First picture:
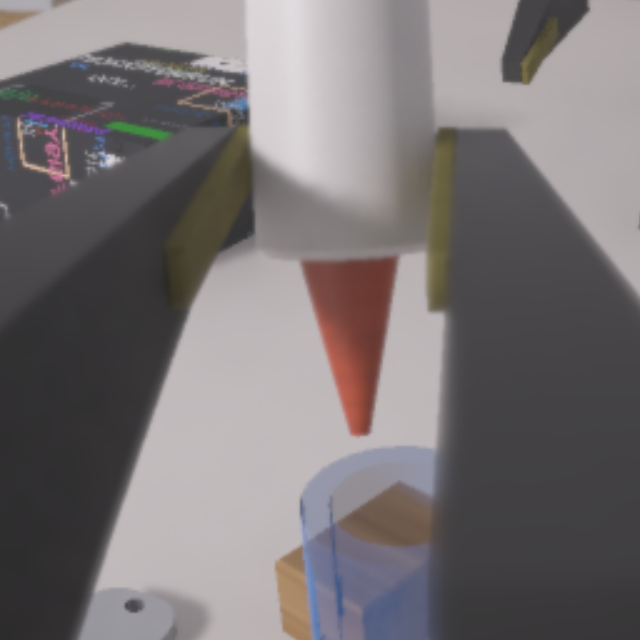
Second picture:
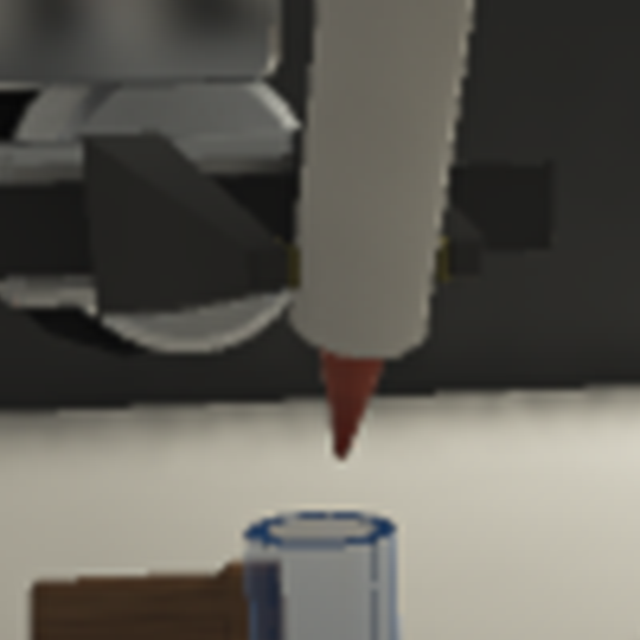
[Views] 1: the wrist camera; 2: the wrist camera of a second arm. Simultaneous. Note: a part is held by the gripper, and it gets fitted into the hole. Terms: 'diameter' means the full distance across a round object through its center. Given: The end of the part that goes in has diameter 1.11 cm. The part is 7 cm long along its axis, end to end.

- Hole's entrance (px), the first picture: [401, 501]
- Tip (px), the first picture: [360, 433]
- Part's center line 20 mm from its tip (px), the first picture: [349, 253]
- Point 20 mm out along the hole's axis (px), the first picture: [397, 352]
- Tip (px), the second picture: [341, 455]
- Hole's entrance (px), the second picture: [320, 529]
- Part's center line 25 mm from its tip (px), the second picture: [360, 297]
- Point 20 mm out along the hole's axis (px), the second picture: [315, 395]
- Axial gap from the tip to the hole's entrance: 10.5 mm
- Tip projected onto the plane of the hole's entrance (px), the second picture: [343, 524]
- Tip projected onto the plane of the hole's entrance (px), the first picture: [364, 509]
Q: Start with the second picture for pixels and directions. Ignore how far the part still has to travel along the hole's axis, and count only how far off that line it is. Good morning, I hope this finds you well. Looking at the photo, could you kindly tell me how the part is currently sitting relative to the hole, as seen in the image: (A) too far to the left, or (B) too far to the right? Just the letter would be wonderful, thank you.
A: B
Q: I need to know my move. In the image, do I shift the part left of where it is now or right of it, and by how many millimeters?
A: Left of it, 3.6 mm
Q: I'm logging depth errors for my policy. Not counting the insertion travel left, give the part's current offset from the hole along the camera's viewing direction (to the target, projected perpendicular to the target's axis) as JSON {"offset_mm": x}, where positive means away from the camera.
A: {"offset_mm": 2.6}
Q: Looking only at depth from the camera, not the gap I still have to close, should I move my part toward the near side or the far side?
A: Toward the near side.
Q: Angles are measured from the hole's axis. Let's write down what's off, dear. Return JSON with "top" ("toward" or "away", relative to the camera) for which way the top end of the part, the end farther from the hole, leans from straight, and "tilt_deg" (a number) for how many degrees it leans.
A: {"top": "toward", "tilt_deg": 18}
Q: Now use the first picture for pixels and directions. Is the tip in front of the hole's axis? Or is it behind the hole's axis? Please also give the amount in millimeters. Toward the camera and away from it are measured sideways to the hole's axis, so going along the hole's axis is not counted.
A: 1.2 mm in front
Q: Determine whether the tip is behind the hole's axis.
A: No
